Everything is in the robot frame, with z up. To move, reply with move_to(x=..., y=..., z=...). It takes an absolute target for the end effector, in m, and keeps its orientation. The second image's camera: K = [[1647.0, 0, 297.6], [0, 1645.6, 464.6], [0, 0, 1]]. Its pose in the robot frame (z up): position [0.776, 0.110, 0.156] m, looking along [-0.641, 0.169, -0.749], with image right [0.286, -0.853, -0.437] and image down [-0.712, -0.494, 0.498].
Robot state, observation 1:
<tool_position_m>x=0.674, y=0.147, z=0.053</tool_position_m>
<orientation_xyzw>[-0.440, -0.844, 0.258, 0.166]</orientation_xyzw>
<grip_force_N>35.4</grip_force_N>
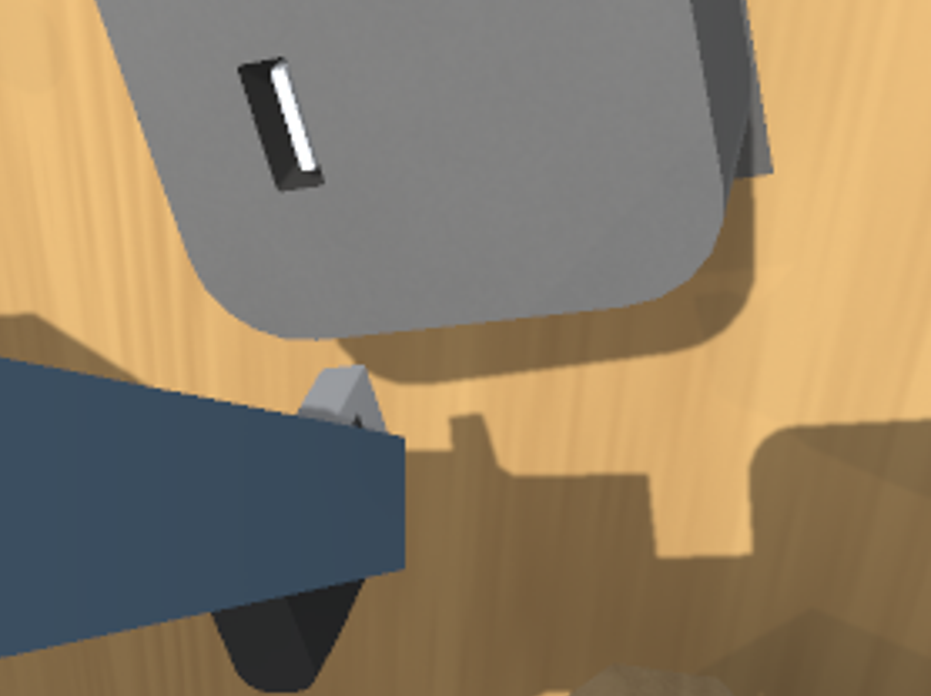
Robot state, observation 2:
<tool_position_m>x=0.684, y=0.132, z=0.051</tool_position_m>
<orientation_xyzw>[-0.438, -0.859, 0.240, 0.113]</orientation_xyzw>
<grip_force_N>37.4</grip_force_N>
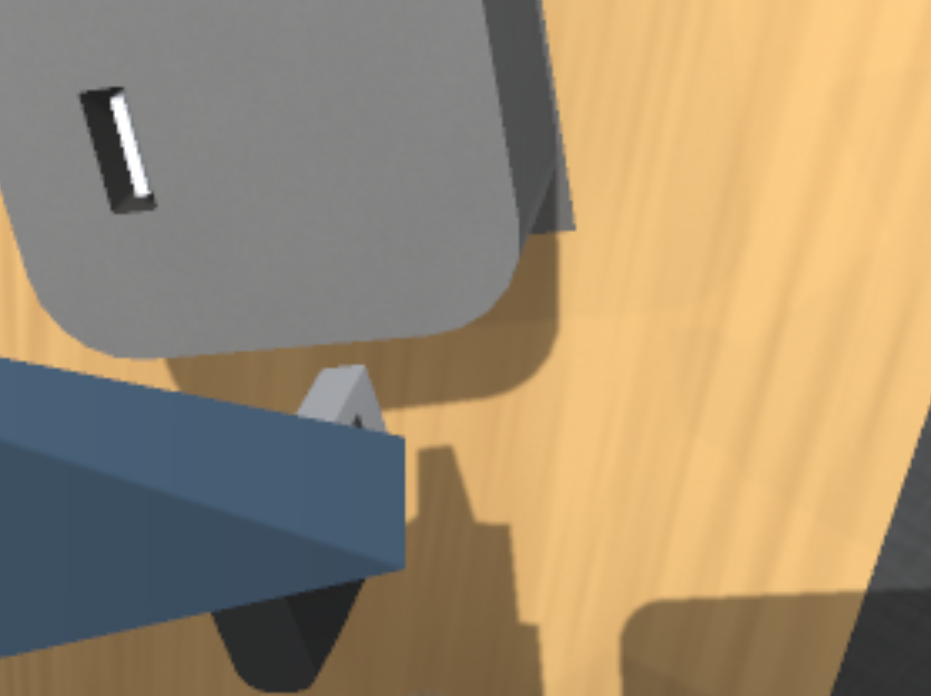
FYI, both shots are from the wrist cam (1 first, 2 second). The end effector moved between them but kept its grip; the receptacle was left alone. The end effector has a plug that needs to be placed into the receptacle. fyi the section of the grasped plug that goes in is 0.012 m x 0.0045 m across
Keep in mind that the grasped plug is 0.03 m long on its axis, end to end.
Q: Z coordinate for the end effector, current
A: 0.051
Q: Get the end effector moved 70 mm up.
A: move_to(x=0.684, y=0.132, z=0.121)
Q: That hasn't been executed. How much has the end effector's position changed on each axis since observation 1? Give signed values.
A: x=0.010, y=-0.015, z=-0.002
